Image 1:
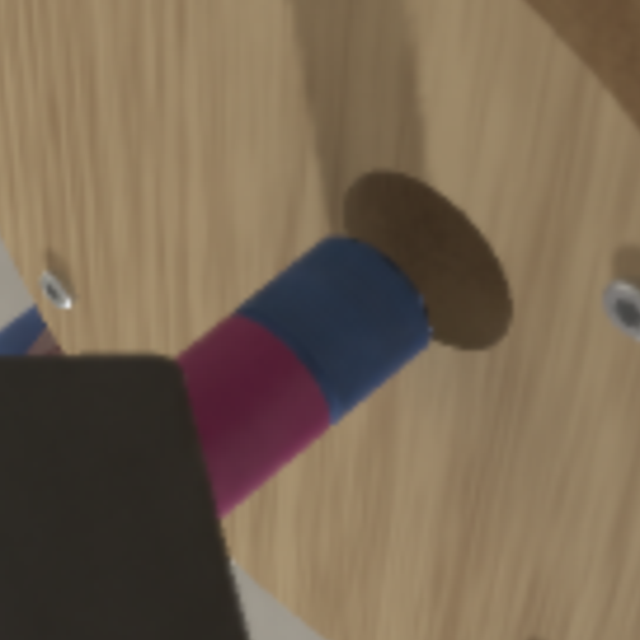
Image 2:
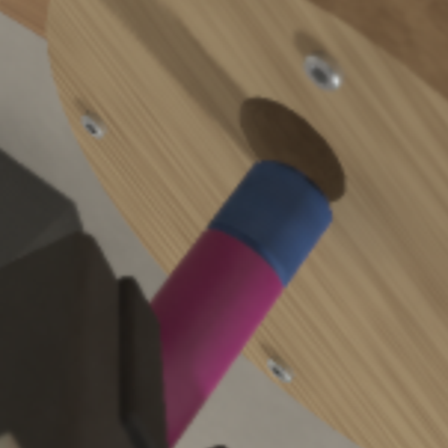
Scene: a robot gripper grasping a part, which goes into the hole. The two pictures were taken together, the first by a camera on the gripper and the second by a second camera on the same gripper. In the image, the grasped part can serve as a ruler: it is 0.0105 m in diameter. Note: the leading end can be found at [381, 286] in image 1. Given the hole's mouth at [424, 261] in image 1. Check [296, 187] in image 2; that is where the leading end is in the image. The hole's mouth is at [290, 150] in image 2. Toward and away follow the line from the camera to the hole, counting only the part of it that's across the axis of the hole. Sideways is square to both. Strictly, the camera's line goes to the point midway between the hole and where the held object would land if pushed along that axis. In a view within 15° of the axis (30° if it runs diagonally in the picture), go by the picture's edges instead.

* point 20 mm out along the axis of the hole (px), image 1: [216, 411]
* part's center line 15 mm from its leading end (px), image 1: [231, 409]
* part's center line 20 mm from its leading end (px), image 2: [191, 331]
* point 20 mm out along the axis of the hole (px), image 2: [167, 276]
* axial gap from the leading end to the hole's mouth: 0.7 mm
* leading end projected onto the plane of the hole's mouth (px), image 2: [300, 182]
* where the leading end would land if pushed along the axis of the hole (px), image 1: [388, 281]

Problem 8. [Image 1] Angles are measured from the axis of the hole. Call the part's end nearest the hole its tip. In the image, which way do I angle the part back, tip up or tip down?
Tip down

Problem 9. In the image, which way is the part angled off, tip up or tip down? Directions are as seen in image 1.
Tip up

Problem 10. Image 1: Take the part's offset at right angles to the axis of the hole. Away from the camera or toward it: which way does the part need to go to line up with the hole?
toward

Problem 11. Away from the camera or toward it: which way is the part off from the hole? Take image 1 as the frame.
away

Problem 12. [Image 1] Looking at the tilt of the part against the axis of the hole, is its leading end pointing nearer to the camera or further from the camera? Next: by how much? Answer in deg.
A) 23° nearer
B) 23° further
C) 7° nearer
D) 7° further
C

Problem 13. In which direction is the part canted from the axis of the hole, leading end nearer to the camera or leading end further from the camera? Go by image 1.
nearer

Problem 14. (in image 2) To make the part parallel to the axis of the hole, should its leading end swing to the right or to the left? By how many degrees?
right, 7°

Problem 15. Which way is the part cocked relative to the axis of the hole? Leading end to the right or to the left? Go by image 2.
left
